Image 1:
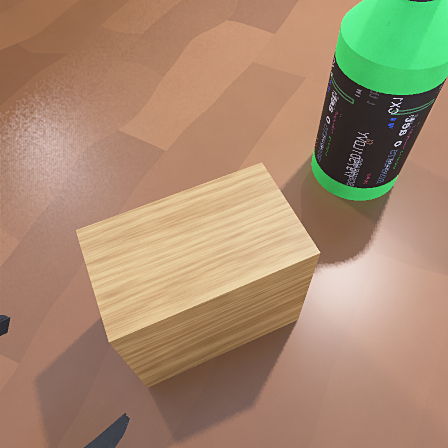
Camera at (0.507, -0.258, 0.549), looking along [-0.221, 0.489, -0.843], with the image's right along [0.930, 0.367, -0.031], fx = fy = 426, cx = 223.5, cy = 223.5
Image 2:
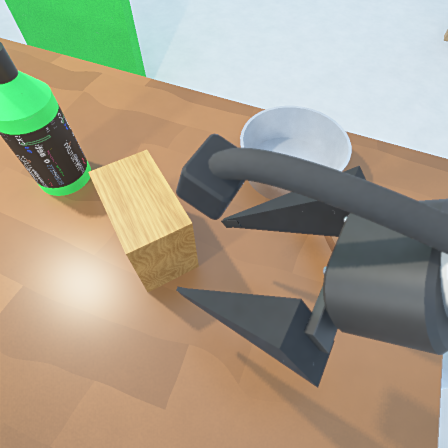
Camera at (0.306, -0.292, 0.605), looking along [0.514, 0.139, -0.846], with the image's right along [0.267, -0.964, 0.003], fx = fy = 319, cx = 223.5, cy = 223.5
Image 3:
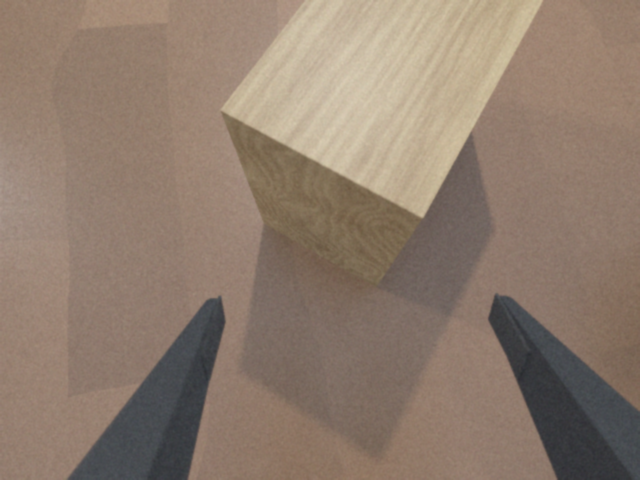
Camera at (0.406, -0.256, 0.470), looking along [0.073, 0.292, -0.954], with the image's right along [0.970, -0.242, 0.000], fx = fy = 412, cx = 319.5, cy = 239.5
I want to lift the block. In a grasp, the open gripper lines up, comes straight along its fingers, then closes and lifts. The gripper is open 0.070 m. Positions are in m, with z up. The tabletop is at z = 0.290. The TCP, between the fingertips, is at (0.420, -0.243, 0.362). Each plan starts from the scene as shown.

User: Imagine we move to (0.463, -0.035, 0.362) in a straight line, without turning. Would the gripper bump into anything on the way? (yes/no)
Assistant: yes

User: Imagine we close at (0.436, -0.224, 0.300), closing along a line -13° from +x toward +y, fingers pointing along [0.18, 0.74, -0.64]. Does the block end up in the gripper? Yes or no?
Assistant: No

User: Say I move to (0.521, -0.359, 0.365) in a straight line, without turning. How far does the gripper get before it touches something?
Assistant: All the way

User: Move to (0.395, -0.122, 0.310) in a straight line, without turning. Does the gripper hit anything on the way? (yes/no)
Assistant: yes
